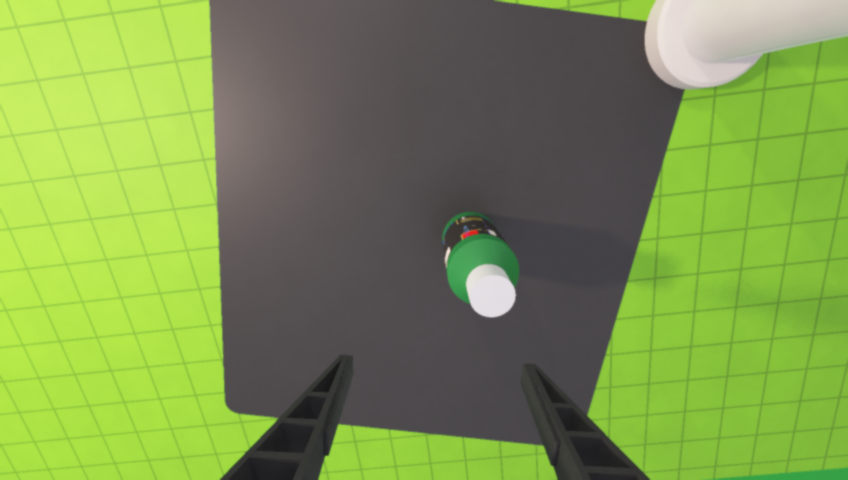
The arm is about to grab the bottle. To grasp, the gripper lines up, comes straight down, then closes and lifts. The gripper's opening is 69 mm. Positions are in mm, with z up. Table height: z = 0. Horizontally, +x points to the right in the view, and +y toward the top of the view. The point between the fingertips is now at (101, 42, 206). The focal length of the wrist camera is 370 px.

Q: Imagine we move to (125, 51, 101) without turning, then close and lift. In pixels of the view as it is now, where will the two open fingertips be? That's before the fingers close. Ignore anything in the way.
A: (418, 258) and (521, 263)

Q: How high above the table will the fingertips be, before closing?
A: 101 mm

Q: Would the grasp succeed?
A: No.
